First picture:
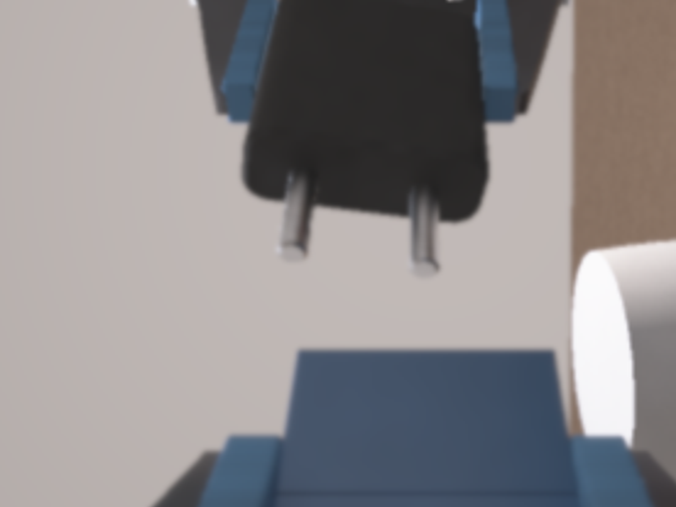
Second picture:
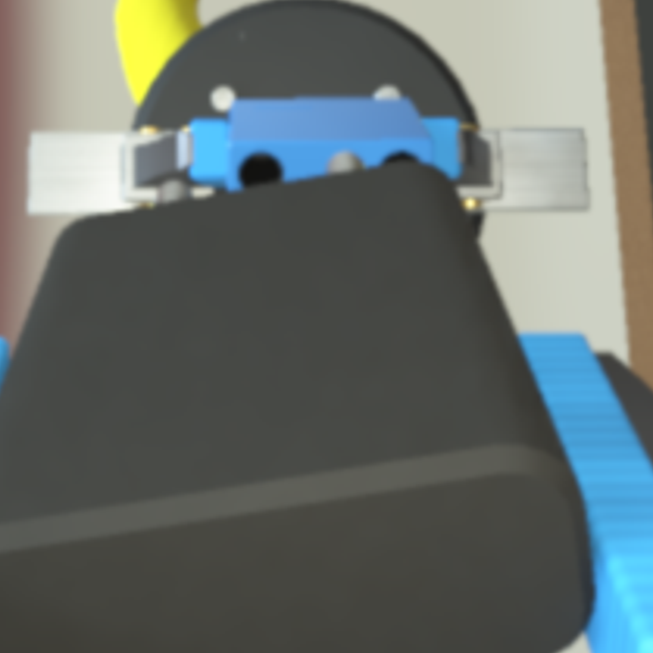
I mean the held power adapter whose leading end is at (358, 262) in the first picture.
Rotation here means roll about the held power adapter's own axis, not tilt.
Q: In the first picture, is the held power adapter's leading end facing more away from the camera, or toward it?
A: Toward
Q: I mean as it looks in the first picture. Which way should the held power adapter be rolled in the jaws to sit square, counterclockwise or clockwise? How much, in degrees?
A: Counterclockwise, 10°
